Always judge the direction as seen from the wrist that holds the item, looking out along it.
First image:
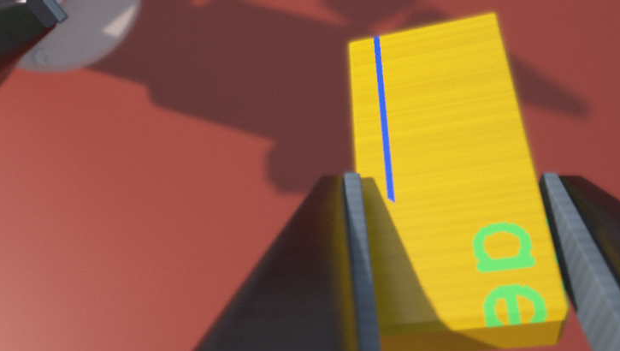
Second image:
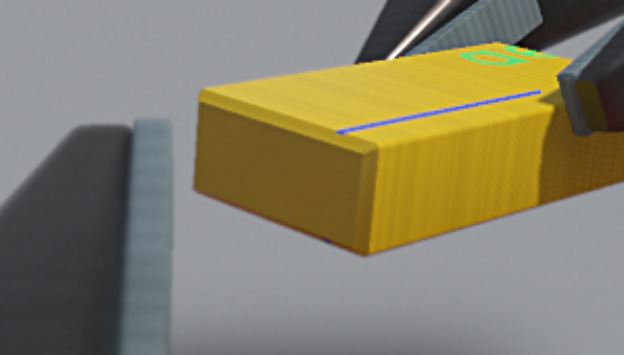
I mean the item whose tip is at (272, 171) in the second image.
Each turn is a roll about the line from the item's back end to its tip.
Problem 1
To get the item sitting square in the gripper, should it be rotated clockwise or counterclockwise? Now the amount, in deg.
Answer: 15 degrees clockwise
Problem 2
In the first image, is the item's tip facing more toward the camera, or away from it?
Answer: away
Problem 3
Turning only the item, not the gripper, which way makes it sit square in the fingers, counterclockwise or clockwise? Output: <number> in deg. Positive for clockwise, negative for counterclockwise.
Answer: 15
